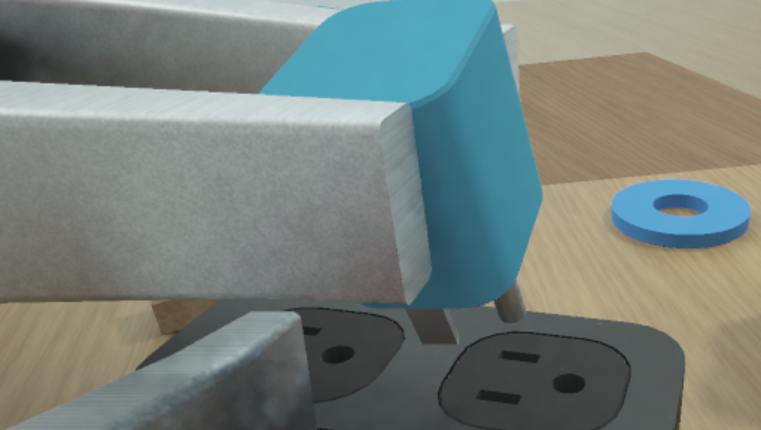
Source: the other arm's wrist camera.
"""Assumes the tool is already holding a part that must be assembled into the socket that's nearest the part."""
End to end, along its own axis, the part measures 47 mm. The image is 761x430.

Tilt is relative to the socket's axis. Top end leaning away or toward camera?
toward
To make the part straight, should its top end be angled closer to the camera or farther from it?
It should be angled farther from the camera.
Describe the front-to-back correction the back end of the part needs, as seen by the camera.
Leaning away from the camera
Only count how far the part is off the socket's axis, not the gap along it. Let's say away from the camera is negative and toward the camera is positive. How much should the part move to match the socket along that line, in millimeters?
+1.9 mm
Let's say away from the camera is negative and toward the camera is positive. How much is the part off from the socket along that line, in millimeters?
-1.9 mm
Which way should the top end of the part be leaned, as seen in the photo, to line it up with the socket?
Right
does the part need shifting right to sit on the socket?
yes
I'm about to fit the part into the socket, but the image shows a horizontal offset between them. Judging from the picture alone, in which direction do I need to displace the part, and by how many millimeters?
Right, 9.0 mm.
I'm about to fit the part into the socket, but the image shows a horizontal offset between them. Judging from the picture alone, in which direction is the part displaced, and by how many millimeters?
Left, 9.0 mm.
